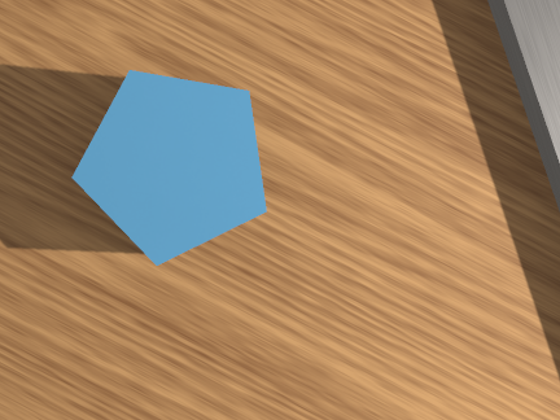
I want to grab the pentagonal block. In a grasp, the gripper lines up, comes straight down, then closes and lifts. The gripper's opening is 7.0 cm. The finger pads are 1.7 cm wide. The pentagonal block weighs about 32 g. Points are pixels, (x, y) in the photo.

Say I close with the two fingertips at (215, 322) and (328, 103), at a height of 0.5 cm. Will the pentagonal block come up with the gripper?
No.
